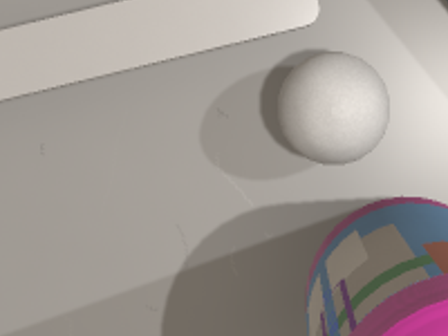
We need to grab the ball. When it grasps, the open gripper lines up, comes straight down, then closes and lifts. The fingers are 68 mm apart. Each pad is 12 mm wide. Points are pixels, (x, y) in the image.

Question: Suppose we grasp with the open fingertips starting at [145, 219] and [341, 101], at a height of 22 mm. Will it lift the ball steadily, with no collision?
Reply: No
